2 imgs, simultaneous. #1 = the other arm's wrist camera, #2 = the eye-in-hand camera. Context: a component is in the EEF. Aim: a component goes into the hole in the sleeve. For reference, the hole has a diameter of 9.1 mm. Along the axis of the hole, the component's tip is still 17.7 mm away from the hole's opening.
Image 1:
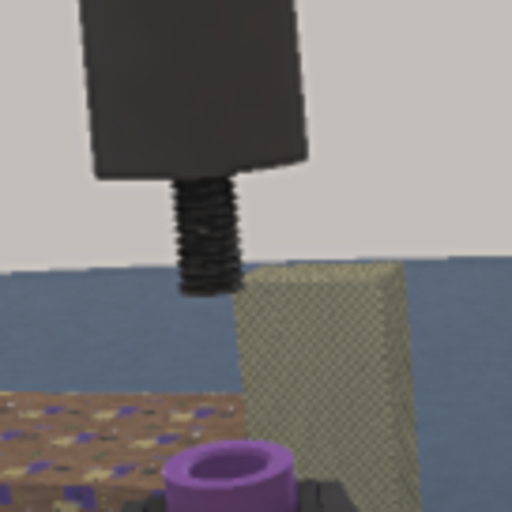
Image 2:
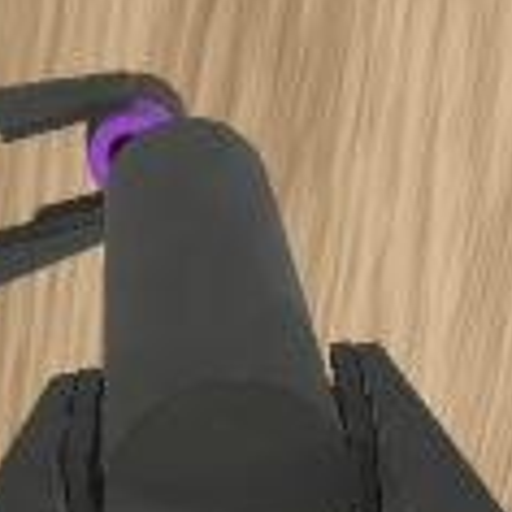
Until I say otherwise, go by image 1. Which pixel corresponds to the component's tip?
[212, 290]
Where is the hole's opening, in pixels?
[227, 462]
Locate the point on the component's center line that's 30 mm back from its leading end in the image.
[189, 27]
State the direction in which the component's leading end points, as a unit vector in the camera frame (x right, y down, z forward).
[0.09, 0.94, 0.33]
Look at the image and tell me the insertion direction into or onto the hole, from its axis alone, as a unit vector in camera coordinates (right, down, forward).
[0.11, 0.92, 0.36]
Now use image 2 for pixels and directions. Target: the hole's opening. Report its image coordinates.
[131, 159]
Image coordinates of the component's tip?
[184, 173]
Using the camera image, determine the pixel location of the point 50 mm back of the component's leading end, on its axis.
[199, 277]
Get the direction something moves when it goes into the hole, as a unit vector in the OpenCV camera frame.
[-0.02, -0.35, 0.94]
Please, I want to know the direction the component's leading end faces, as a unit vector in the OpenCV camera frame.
[-0.06, -0.36, 0.93]
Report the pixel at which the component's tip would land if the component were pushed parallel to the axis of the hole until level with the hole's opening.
[184, 147]
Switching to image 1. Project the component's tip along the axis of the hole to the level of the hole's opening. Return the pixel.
[229, 436]
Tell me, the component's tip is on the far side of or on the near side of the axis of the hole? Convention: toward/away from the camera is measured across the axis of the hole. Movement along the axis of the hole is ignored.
Far side
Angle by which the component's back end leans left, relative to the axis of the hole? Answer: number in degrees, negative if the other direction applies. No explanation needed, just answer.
-1
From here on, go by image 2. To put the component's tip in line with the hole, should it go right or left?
Left
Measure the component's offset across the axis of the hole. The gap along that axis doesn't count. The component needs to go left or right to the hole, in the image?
Left
